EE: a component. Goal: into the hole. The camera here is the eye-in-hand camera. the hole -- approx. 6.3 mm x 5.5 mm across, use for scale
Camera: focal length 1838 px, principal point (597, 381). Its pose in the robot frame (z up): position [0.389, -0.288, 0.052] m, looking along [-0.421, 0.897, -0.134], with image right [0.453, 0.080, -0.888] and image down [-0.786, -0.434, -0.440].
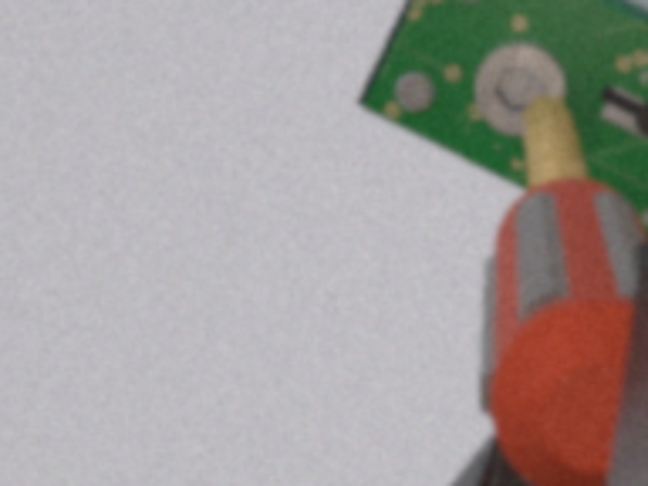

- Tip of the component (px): (546, 115)
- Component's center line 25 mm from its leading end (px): (552, 145)
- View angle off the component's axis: 8 deg
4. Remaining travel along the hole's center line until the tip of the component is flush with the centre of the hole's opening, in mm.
Hard to tell from nearly end-on: roughly 2 to 28 mm. A side view would help.
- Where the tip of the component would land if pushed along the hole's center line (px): (548, 104)
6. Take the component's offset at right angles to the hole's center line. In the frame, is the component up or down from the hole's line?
It's down from the line in the frame.
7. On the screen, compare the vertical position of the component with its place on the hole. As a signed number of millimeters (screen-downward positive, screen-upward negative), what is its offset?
+1.8 mm
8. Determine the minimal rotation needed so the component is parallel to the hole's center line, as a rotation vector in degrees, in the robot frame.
[-2, 0, -1]
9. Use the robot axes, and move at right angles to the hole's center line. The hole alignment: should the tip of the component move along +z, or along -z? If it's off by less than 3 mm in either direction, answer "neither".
+z
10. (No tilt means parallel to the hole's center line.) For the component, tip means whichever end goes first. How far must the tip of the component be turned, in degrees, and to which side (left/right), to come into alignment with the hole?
2 degrees, right
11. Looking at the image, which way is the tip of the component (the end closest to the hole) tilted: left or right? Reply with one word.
left
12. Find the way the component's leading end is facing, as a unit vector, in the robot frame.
[-0.21, 0.98, 0.04]
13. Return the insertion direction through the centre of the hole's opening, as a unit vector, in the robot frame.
[-0.19, 0.98, 0.00]
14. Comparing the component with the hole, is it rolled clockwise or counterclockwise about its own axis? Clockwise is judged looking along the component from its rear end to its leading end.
Clockwise
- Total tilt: 2 deg
